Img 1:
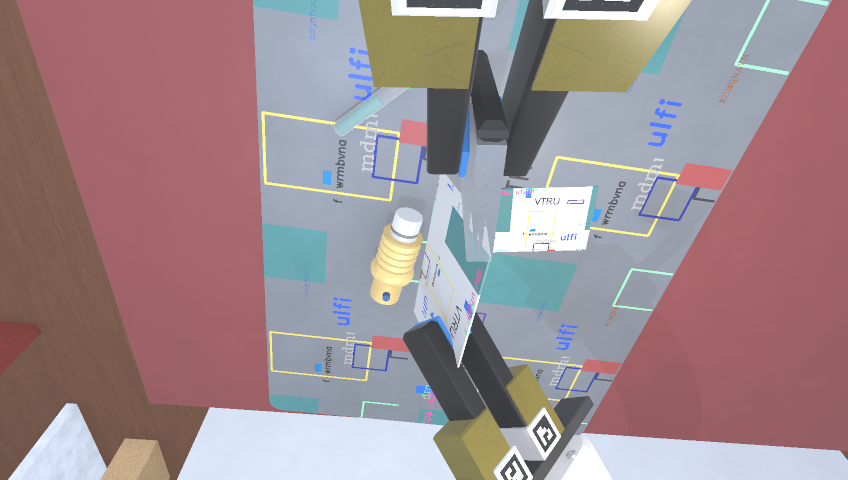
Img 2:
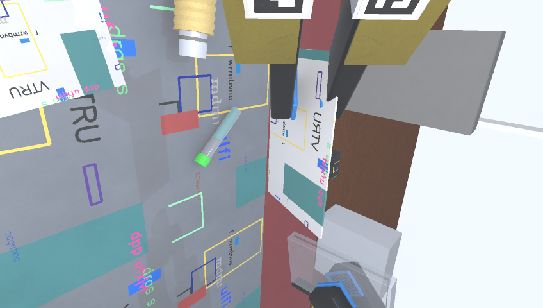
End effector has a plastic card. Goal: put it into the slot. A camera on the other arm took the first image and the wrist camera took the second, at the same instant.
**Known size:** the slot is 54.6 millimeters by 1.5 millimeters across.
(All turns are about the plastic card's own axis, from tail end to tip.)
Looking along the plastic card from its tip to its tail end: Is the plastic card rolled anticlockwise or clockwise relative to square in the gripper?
Clockwise
